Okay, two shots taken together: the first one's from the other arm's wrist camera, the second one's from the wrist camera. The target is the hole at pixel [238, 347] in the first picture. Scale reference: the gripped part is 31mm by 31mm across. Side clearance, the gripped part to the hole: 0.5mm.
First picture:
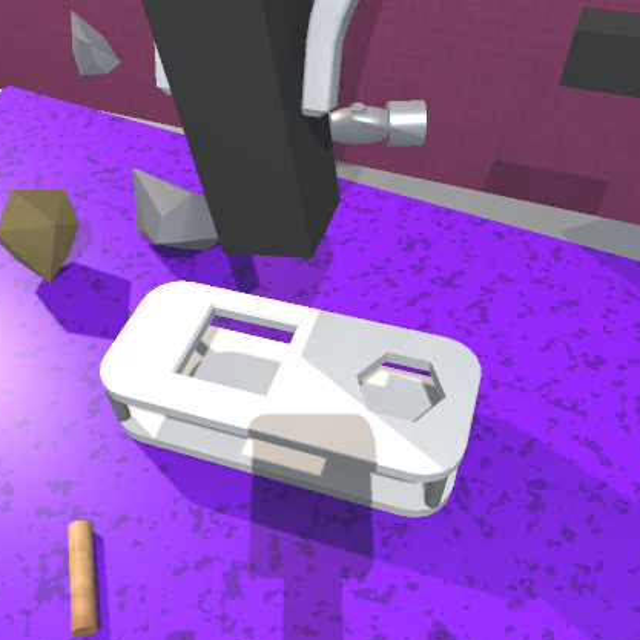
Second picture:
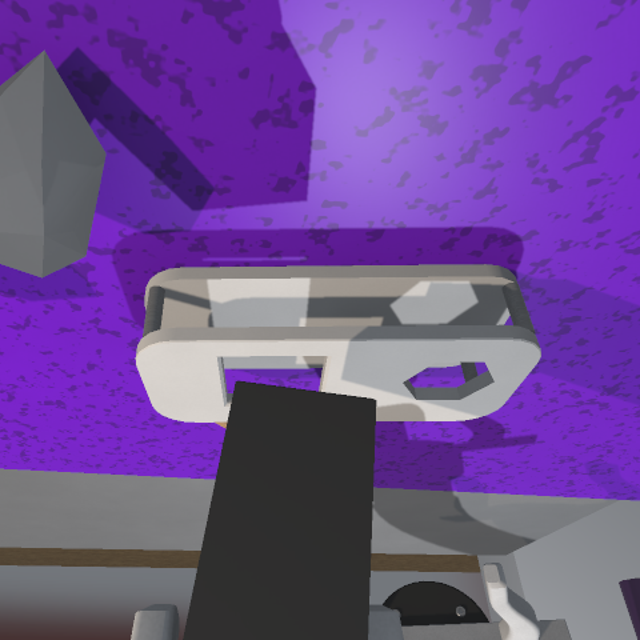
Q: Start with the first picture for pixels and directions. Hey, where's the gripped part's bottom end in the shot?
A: [283, 227]

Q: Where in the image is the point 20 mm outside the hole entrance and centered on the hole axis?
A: [231, 304]

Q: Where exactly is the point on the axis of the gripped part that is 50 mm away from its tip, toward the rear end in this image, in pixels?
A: [248, 75]

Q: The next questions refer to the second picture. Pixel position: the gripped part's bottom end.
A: [301, 418]

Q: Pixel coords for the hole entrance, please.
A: [273, 383]

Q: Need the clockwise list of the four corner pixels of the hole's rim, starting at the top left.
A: [220, 358], [328, 357], [319, 405], [227, 405]

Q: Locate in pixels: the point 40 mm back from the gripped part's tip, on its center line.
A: [279, 598]

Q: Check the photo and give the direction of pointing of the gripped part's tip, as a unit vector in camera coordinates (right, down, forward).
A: [0.16, -0.81, 0.56]

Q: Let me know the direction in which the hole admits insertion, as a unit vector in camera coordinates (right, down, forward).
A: [0.00, -0.82, 0.57]

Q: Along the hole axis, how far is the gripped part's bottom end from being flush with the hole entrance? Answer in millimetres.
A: 27.0 mm

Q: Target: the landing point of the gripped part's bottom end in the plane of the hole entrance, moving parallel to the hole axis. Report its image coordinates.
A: [297, 326]

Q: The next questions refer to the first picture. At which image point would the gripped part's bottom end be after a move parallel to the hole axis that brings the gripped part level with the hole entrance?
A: [286, 287]

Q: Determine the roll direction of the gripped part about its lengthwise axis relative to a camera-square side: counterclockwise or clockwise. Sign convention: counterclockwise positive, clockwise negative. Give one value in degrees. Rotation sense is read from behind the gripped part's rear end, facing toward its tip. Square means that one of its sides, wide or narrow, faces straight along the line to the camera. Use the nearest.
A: -27

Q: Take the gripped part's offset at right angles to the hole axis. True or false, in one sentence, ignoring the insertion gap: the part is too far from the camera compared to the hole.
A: True, it is too far from the camera.

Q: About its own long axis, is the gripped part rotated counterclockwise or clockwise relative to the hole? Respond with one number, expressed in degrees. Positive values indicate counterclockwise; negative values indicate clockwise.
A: 0

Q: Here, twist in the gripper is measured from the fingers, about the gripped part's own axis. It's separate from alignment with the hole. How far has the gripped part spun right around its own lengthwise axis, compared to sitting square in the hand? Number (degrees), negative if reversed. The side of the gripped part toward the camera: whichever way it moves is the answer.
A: 0

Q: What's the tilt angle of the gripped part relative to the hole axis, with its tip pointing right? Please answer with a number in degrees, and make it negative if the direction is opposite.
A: 8

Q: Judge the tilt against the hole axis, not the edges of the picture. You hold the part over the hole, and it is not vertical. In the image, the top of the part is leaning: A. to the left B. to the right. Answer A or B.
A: A

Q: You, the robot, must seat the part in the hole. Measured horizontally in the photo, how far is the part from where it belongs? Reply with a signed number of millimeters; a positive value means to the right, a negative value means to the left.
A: +19.0 mm

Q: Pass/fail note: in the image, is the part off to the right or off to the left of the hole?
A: Off to the right

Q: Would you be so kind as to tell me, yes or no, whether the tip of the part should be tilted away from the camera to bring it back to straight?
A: Yes

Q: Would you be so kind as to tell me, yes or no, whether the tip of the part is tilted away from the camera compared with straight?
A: No
